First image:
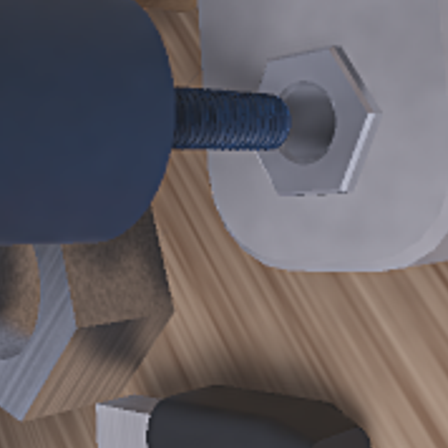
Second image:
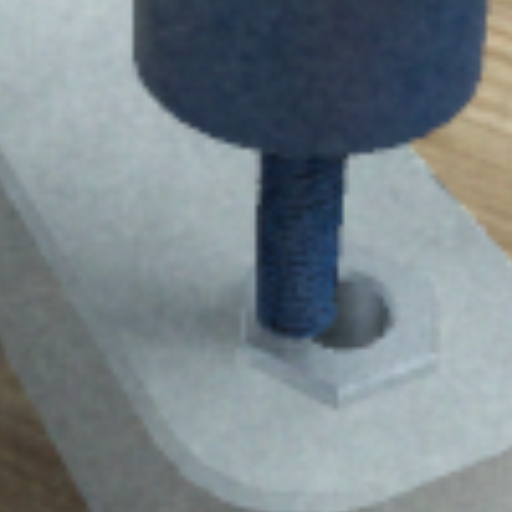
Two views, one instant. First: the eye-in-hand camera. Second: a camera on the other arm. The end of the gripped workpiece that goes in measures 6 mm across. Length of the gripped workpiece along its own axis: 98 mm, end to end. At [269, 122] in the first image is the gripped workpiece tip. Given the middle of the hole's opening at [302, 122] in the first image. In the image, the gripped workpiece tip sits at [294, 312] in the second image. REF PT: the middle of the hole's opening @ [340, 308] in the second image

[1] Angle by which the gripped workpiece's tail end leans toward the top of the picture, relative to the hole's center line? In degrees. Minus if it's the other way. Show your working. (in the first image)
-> Leading end at [269, 122]
20 mm back along its center line: [120, 115]
If it were straight, that would be at [120, 117]
The difference has a component of 1.8 px toward the top of the picture
At about 11.4 px/mm, that's 1.8 / 11.4 = 0.2 mm
Its tail end leans asin(0.2 / 20) = 1° that way, so its leading end points toward the bottom of the picture
=> 1

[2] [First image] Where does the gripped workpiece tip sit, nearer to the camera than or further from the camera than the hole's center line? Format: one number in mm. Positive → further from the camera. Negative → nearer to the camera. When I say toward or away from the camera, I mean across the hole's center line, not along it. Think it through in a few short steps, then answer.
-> The first image: leading end at [269, 122], hole at [302, 122]
The second image: leading end at [294, 312], hole at [340, 308]
Let g be the gap along the axis, d the offset away from the first image's camera, and s the offset downward in the first image
s ≈ 0.0 mm
In the first image it looks 3.4 mm out along the axis: 0.63 g + 0.78 d = 3.4
In the second image it looks -0.6 mm out along the axis: 0.7 g - 0.3 d - 0.65 s = -0.6
Solving: g = 0.8 mm, d = 3.8 mm
=> 3.8
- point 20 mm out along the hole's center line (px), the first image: [154, 118]
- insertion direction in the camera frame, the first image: [0.73, 0.05, 0.68]
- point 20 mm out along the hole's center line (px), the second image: [358, 93]
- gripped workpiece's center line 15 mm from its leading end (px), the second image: [303, 152]
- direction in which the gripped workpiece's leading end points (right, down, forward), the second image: [-0.04, 0.60, 0.80]
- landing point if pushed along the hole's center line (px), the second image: [294, 320]
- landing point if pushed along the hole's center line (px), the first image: [275, 122]
